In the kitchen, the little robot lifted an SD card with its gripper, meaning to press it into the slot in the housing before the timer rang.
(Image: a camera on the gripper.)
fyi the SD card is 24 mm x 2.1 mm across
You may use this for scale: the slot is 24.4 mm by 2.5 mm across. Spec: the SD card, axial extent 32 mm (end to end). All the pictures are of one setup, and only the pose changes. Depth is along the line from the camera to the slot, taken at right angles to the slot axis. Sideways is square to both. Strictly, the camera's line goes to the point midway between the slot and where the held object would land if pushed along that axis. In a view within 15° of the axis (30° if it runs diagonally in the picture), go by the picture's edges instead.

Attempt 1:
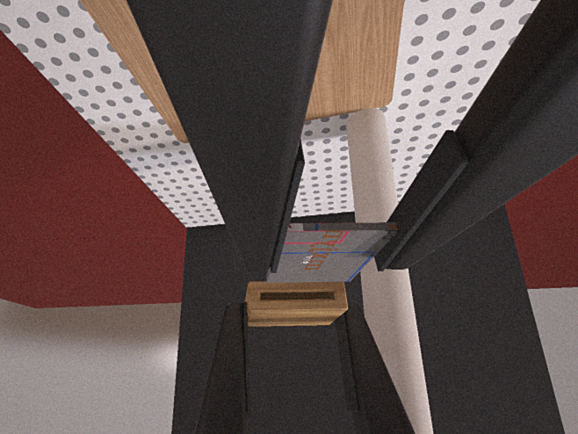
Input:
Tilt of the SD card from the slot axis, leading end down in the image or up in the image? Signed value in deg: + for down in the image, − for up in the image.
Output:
0

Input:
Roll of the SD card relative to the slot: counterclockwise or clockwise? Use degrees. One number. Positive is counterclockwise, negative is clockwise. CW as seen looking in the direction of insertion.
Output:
0

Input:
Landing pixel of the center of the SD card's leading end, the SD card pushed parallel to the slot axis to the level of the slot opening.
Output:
(297, 295)

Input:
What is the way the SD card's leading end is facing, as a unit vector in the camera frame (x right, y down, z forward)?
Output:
[-0.02, 0.40, 0.92]

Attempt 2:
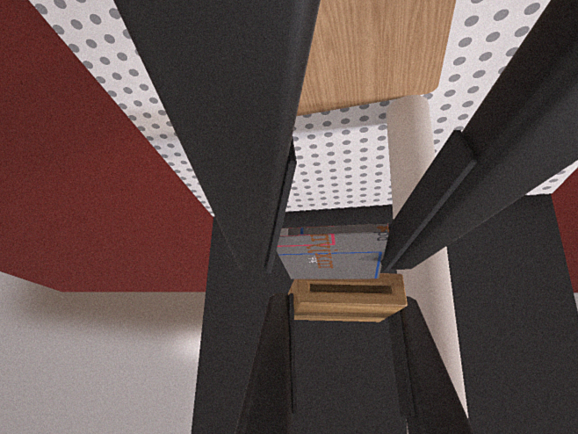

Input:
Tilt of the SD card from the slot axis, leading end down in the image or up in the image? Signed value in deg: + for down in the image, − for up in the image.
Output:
-1

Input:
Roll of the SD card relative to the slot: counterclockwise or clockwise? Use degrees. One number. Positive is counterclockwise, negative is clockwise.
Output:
-3

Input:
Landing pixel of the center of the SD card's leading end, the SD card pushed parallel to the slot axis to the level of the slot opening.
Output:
(328, 282)

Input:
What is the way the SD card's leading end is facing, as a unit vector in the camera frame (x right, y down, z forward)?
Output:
[0.29, 0.35, 0.89]

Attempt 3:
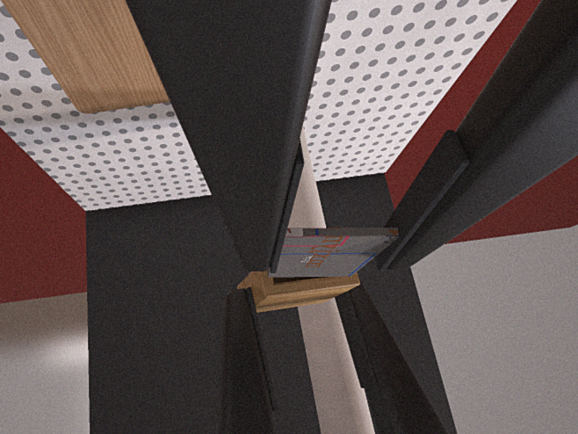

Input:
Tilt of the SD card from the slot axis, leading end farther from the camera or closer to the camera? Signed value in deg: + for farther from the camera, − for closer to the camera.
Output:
14

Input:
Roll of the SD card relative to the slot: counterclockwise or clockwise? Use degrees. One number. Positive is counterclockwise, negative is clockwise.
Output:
-10

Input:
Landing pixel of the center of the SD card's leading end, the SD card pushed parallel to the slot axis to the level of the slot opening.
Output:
(304, 276)

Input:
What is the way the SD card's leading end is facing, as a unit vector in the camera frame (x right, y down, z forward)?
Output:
[-0.01, 0.32, 0.95]

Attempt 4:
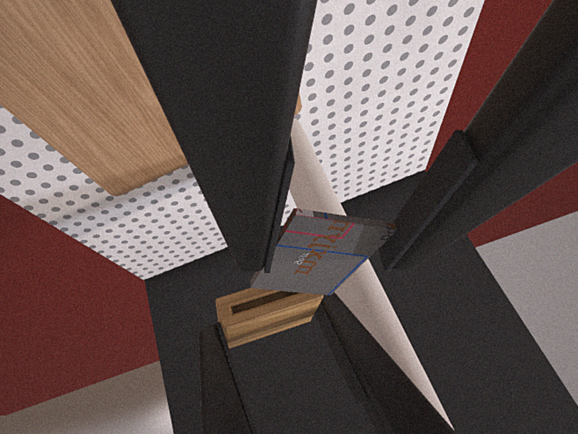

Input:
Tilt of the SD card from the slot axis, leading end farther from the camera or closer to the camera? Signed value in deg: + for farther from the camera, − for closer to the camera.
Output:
-9

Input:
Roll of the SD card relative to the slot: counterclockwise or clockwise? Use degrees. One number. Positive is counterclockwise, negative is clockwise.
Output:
-17

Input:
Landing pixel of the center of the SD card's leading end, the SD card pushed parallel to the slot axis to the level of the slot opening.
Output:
(286, 301)

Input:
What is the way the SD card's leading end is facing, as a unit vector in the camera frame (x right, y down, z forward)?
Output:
[-0.25, 0.54, 0.80]

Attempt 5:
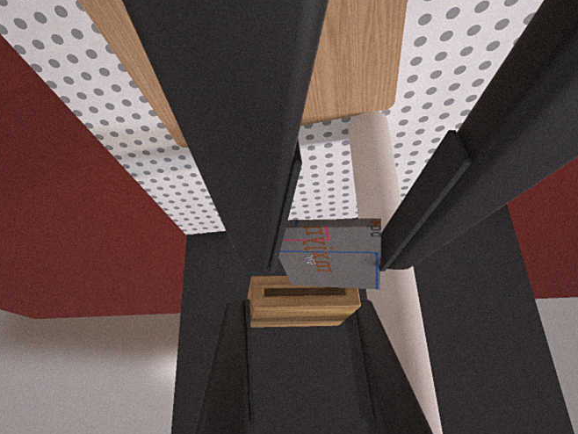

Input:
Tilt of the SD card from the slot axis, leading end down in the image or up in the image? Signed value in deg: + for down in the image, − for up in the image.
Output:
4

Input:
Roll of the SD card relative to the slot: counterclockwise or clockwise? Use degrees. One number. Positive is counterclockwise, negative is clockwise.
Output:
-12

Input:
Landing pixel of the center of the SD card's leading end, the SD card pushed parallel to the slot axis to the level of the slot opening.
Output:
(328, 291)

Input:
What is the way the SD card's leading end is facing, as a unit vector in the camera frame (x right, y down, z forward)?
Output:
[0.32, 0.47, 0.82]

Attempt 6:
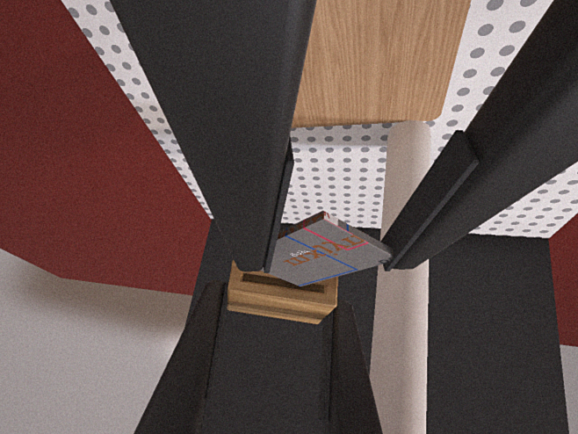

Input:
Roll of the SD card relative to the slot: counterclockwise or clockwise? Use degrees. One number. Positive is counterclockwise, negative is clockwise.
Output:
0

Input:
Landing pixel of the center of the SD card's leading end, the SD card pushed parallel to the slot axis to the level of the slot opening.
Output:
(266, 278)

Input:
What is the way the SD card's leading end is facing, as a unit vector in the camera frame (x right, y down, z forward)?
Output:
[-0.55, 0.26, 0.79]

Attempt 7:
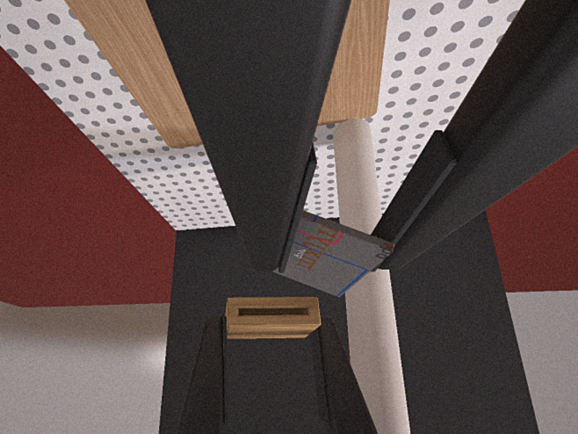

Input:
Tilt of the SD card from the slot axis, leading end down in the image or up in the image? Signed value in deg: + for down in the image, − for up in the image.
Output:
0

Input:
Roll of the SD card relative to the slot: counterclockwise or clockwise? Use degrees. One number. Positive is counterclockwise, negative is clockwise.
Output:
-22

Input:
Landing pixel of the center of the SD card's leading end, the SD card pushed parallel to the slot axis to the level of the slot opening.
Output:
(284, 303)

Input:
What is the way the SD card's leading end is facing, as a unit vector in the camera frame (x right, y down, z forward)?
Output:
[-0.08, 0.40, 0.91]

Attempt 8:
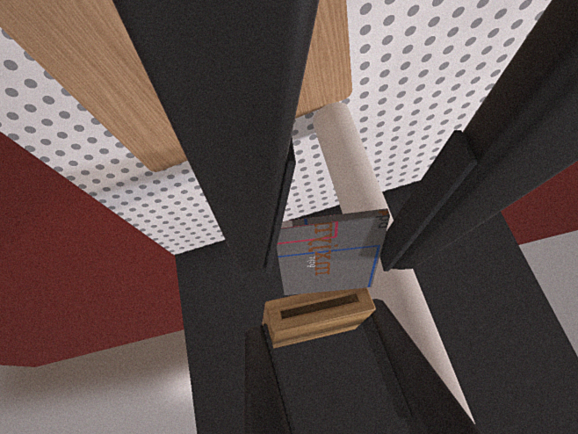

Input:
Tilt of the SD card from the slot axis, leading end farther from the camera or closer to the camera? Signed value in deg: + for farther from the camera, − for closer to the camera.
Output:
-1

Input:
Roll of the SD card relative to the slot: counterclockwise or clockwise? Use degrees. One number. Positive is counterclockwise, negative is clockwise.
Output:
-11

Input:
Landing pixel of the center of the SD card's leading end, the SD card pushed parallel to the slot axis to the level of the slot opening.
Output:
(320, 299)

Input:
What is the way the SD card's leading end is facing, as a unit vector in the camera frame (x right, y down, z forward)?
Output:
[0.19, 0.54, 0.82]
